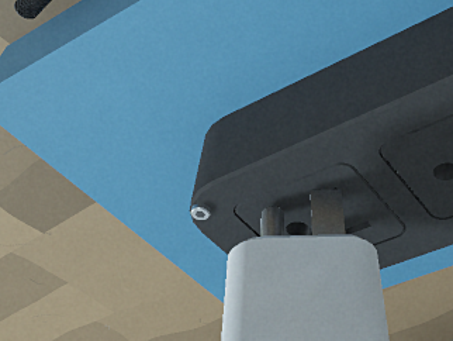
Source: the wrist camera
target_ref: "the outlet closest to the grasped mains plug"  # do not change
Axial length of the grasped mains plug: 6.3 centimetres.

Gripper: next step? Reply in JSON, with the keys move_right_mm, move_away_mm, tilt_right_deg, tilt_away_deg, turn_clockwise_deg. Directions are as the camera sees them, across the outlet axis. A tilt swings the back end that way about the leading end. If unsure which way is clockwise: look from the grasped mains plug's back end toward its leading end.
{"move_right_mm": 4.3, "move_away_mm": 3.9, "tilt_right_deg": -3, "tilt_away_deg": 0, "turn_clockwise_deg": -33}
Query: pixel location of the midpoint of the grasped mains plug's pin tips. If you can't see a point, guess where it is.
(300, 210)
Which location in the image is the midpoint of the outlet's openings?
(320, 220)
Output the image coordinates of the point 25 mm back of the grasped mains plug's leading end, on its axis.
(304, 328)
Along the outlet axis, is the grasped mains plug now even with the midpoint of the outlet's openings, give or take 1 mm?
Yes
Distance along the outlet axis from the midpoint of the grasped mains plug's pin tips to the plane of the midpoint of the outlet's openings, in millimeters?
0.7 mm
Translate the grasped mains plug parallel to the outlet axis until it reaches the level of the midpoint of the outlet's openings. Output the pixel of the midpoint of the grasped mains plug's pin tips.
(300, 208)
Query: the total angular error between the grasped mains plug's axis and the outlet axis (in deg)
3.4°
